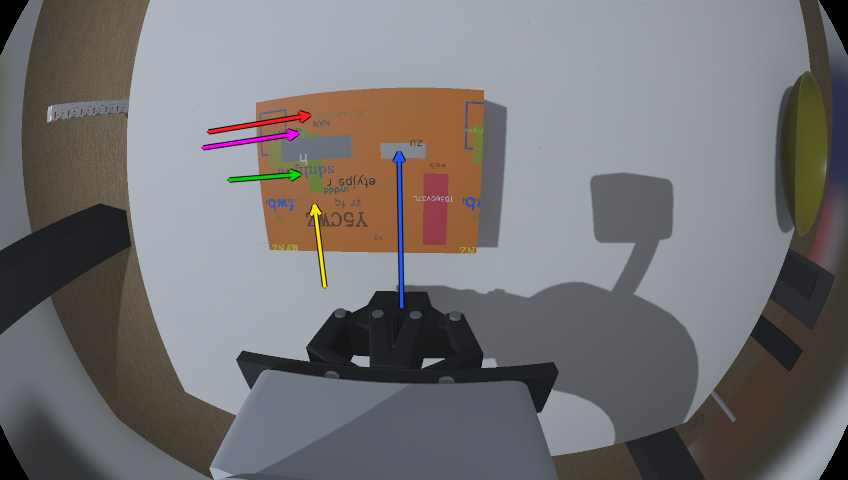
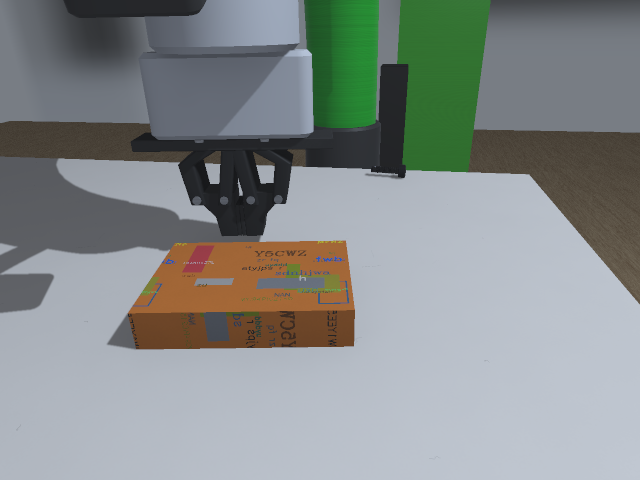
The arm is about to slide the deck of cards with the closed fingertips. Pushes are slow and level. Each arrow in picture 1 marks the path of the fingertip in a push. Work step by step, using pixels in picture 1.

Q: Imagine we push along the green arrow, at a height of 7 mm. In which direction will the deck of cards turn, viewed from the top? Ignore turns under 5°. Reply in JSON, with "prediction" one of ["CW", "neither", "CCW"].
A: Center of mass: (366, 170)
Path: (229, 179) to (298, 174)
Looking along the push, its line passes 1 mm right of the center of mass.
That leaves almost no lever to turn it.
Answer: {"prediction": "neither"}
